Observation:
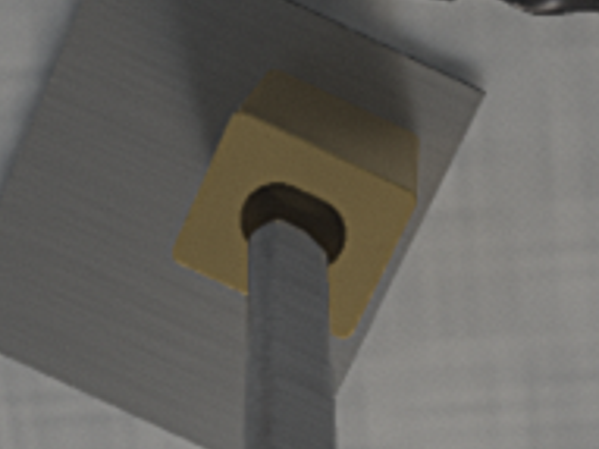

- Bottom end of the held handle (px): (287, 237)
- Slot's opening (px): (292, 227)
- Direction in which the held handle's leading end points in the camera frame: [0.00, -0.52, 0.85]
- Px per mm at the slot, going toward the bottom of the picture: 6.9
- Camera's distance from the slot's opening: 21.8 cm
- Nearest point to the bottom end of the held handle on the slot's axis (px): (272, 280)

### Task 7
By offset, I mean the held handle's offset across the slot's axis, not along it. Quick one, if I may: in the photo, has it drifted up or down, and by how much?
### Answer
Up, 6 mm

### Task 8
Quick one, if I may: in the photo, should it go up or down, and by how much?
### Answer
Down, 6 mm

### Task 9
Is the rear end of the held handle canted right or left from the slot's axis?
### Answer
Right

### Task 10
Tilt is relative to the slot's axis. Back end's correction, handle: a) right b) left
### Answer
b

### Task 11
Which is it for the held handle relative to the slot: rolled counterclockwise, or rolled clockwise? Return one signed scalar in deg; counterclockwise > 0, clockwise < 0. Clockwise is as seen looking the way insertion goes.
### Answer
-7.1

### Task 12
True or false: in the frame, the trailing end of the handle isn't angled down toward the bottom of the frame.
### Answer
False

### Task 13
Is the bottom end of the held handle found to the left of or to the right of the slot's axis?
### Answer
Right

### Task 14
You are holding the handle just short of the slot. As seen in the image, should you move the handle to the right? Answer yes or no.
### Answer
No
